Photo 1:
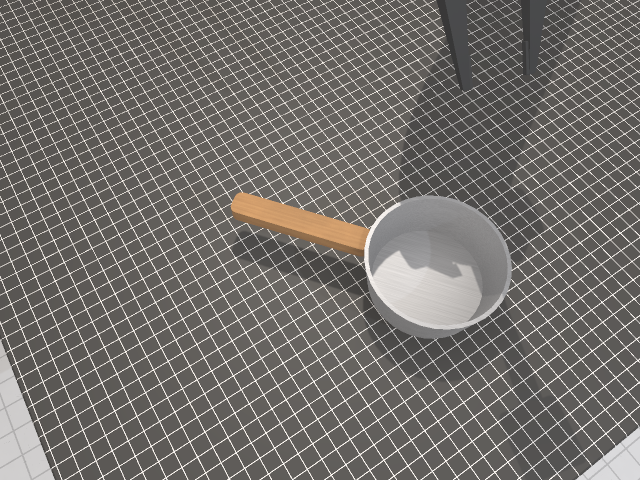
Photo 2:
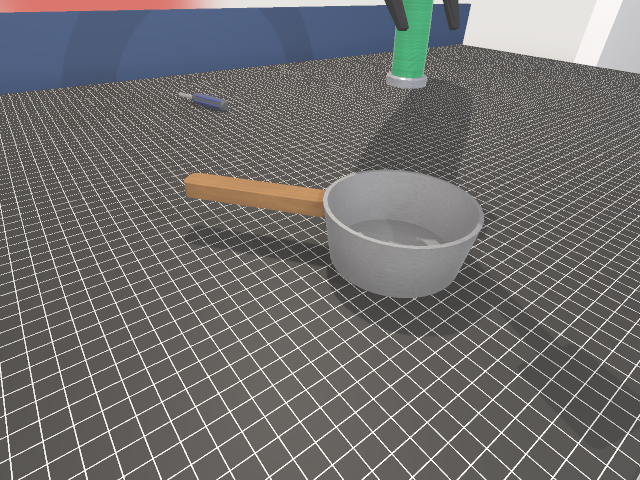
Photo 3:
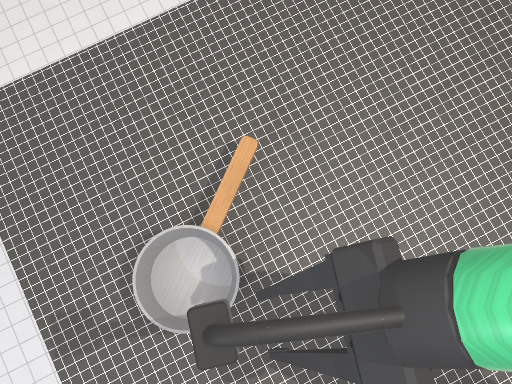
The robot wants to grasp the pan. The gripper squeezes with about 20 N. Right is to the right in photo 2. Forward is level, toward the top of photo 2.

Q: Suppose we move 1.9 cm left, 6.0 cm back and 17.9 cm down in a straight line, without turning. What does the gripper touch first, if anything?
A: The pan
